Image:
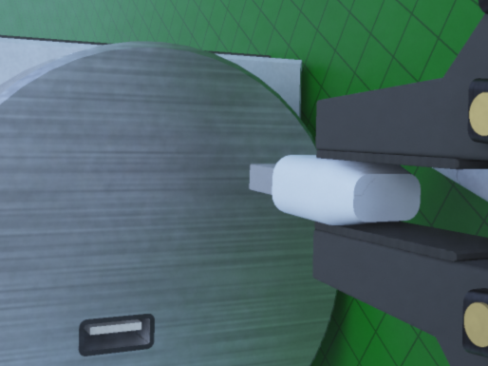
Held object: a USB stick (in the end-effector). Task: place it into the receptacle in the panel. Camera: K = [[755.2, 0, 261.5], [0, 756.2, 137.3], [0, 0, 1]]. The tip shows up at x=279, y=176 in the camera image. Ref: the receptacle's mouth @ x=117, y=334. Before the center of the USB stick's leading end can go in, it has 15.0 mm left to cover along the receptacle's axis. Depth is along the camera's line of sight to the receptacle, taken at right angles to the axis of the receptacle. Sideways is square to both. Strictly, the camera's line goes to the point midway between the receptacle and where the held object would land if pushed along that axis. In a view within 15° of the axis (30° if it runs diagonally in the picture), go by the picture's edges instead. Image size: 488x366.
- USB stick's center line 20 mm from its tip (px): x=341, y=188
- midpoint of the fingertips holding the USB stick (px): x=350, y=188
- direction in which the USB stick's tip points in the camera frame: [-0.46, -0.05, 0.89]
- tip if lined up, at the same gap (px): x=144, y=358
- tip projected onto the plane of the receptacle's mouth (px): x=242, y=170

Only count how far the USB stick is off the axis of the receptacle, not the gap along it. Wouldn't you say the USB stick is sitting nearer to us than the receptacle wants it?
No

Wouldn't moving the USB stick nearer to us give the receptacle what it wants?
Yes

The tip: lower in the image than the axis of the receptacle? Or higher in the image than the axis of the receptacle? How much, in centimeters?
3.7 cm higher

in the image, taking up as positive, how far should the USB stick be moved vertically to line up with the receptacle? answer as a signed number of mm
-37 mm

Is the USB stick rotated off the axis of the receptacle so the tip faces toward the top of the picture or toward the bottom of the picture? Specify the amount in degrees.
1° up

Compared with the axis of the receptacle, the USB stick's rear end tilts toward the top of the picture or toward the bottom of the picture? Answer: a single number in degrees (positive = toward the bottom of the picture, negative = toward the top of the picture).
1

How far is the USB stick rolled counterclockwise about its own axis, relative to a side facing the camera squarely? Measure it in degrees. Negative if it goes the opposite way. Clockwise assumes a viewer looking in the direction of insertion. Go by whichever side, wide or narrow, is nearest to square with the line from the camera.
10
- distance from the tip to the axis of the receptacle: 3.8 cm
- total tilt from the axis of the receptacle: 1°
